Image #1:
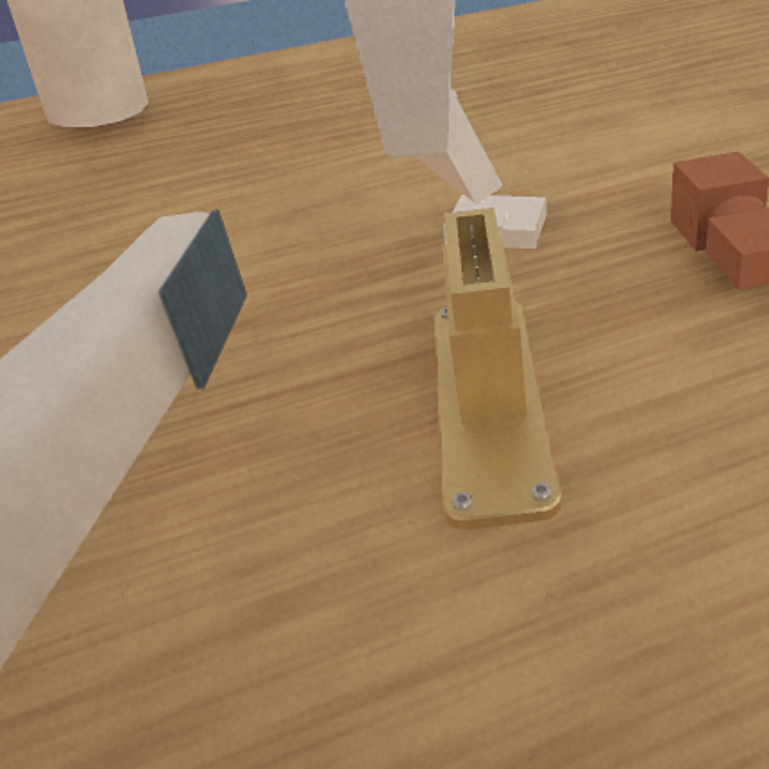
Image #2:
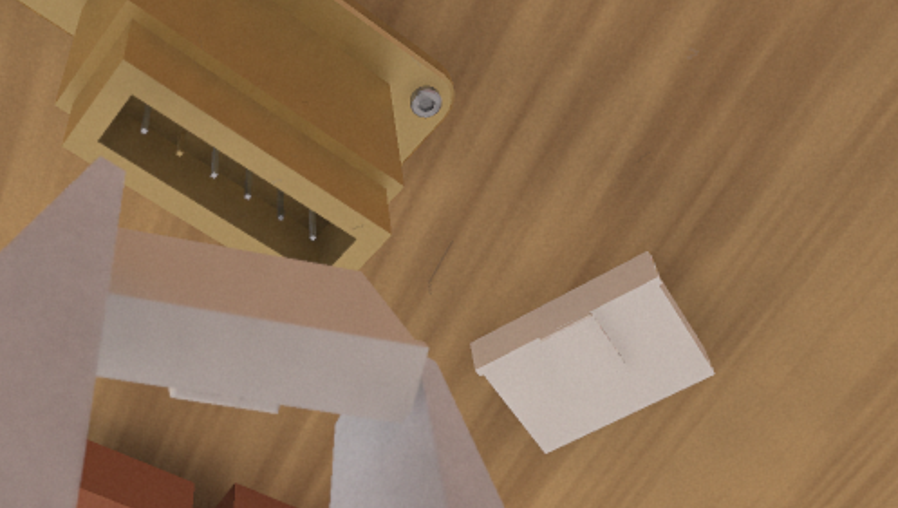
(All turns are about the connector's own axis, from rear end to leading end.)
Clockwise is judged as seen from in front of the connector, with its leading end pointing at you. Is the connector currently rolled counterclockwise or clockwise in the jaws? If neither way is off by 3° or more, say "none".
clockwise

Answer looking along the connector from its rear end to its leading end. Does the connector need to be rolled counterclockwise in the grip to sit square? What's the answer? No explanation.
no

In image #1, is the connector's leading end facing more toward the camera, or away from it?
away

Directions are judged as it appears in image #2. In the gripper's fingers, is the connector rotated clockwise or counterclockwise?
counterclockwise
